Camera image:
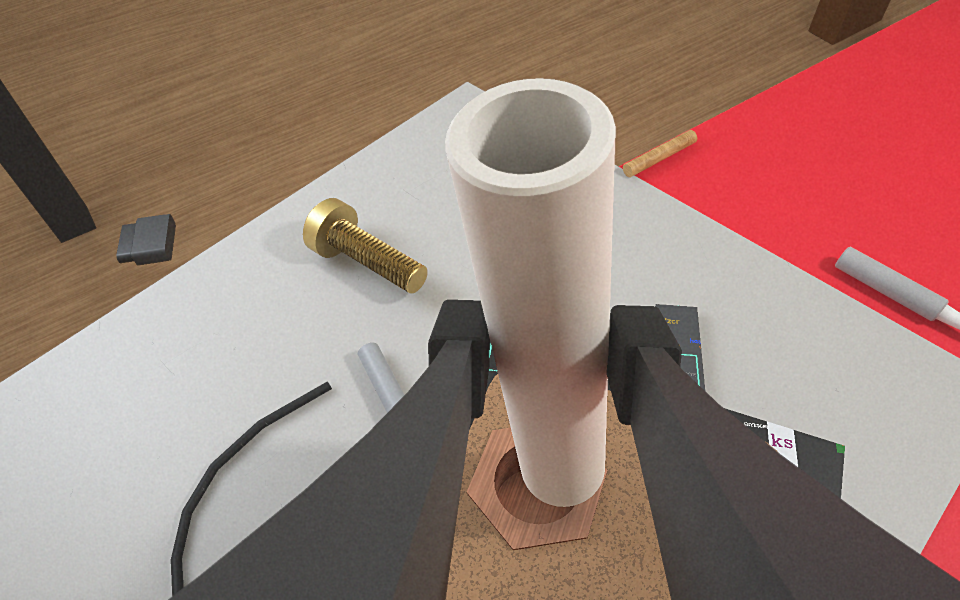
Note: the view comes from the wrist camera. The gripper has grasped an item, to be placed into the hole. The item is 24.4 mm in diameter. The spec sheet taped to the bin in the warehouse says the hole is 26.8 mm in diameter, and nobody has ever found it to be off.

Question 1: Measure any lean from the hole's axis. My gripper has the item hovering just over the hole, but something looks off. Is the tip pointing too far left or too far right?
Too far right.

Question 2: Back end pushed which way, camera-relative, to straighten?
Away from the camera.

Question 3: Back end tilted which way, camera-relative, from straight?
Toward the camera.

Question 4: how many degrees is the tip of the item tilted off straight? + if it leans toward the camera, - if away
-3°

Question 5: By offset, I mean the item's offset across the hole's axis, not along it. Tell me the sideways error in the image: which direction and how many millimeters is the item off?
Right, 6.8 mm
